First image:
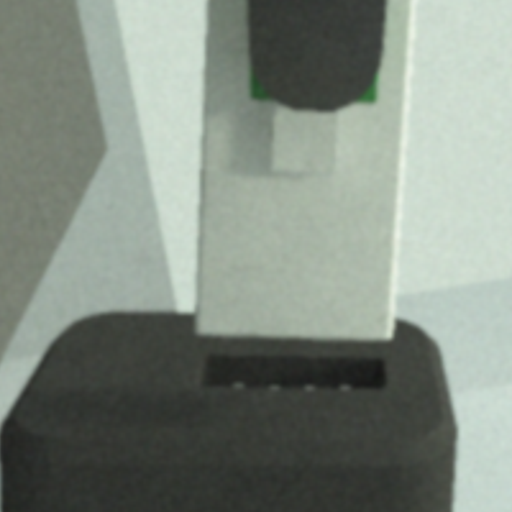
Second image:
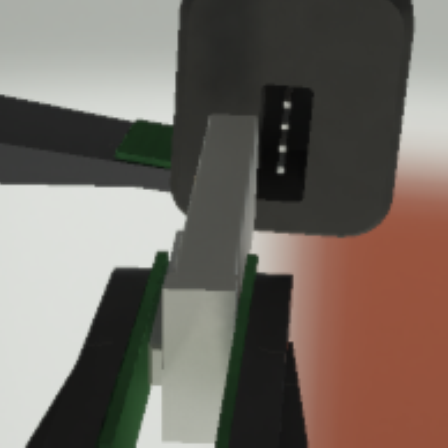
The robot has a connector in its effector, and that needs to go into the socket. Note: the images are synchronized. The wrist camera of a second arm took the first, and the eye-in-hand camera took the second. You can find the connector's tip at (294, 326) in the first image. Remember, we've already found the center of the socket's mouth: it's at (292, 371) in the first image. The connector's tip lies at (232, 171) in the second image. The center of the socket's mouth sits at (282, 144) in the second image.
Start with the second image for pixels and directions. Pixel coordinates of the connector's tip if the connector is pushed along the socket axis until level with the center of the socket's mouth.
(238, 142)
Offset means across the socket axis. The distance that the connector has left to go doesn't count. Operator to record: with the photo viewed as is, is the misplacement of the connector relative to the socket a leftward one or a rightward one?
Leftward
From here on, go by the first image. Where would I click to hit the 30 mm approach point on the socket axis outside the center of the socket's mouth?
(303, 15)
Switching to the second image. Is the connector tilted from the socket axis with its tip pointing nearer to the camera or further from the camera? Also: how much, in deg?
1° nearer
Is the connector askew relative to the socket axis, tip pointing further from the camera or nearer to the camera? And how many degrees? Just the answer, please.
1° nearer
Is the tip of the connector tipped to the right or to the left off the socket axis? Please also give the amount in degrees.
1° left
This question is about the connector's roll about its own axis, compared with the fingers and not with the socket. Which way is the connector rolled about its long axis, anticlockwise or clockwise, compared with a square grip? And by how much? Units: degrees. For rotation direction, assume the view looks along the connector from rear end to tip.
0°
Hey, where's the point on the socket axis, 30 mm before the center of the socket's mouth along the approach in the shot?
(257, 322)
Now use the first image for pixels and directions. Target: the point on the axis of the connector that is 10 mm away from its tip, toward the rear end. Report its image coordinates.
(300, 202)
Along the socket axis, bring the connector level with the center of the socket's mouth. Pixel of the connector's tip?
(291, 399)
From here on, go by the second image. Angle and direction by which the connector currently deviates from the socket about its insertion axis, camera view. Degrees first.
2° counterclockwise
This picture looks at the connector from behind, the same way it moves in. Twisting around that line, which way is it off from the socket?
Counterclockwise.
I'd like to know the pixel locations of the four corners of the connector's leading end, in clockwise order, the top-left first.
(209, 112), (259, 114), (254, 228), (206, 226)
